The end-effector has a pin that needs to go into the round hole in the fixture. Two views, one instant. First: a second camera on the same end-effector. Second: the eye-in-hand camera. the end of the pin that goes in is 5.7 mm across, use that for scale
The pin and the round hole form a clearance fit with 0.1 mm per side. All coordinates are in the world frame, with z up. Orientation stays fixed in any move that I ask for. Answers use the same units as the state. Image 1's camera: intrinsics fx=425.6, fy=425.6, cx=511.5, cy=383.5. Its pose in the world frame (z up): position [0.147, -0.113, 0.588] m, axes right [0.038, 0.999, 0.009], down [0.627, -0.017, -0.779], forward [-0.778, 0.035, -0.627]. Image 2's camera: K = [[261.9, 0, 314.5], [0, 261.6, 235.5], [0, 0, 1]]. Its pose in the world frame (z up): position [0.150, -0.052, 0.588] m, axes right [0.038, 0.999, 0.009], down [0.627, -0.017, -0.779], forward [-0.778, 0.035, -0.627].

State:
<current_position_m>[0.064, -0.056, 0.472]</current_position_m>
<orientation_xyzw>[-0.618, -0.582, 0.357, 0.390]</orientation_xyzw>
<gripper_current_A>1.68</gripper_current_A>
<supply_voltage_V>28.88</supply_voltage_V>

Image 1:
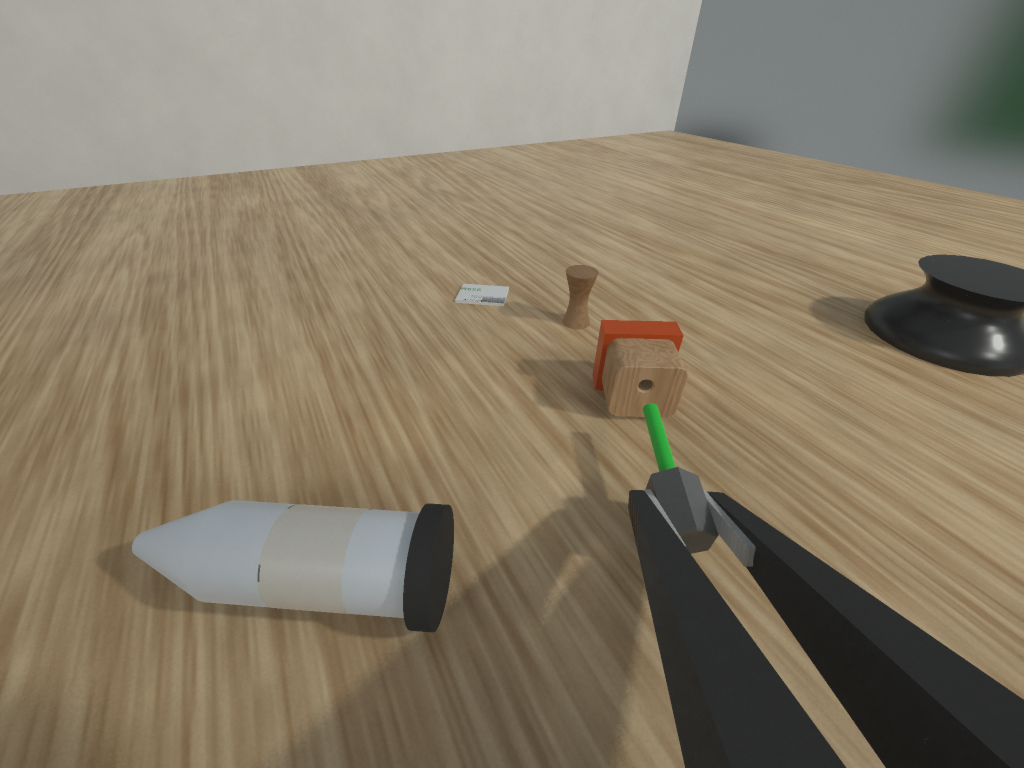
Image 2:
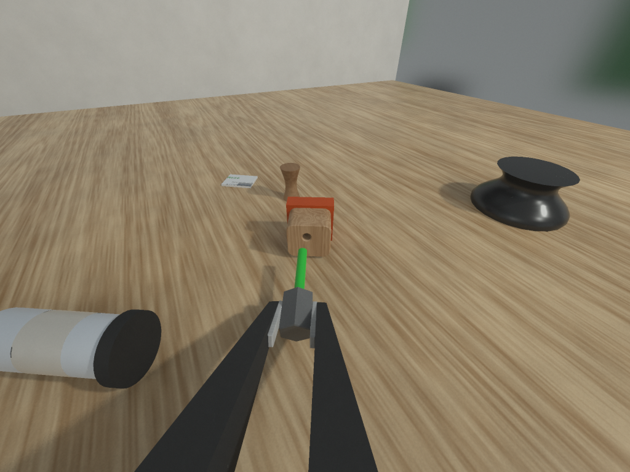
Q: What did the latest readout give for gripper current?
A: 1.68 A

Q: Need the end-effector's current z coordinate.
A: 0.472
